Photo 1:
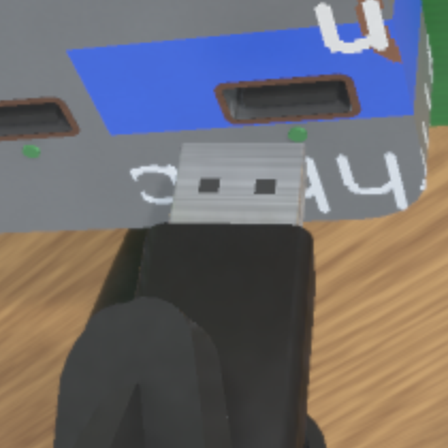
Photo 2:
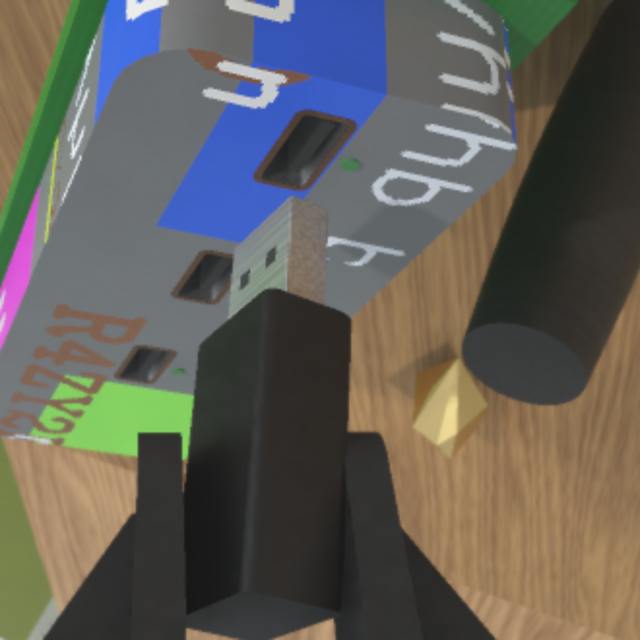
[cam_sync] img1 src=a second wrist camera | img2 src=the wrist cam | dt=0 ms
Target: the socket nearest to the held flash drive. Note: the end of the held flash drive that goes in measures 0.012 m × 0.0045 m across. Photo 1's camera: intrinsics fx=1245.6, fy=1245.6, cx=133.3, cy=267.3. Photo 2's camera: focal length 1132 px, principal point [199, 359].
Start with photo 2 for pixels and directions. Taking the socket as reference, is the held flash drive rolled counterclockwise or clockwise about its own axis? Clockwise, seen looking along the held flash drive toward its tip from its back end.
Clockwise

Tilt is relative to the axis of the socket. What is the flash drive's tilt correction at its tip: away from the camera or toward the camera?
The tip needs 4° toward the camera.

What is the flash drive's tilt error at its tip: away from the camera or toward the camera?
The tip is off by 4° away from the camera.

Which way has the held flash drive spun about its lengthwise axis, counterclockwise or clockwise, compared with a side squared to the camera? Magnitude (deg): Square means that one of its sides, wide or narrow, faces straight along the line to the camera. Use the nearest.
Clockwise, 29 degrees

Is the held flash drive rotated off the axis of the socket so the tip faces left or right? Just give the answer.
Right

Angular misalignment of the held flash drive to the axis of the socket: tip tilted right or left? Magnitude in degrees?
Right, 3 degrees

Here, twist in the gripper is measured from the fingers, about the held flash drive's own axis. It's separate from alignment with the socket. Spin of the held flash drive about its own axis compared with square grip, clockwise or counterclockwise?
Clockwise

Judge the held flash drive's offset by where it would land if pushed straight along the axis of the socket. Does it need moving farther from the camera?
No.

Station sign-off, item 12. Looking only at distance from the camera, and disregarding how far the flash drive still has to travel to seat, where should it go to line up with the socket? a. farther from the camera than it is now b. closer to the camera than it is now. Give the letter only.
b
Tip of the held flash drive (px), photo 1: [244, 156]
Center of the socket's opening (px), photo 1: [287, 100]
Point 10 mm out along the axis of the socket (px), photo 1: [275, 180]
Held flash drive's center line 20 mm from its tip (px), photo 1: [224, 326]
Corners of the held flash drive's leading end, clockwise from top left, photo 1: [181, 140], [305, 141], [307, 172], [186, 171]
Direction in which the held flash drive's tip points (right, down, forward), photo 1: [0.14, -0.80, 0.58]
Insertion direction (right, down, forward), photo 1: [0.17, -0.84, 0.51]
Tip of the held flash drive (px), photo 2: [280, 229]
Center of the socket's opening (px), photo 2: [302, 152]
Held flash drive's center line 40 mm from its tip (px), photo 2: [253, 607]
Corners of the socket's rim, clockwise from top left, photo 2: [304, 113], [350, 124], [301, 187], [258, 178]
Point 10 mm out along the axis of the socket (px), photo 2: [302, 236]
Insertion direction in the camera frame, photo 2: [0.04, -0.92, 0.40]
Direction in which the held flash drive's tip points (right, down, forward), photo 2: [0.09, -0.88, 0.46]
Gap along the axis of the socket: 8 mm
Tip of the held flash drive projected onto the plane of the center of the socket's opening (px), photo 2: [281, 165]
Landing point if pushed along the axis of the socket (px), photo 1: [254, 94]

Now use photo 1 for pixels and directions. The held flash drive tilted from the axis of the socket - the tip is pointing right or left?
Left
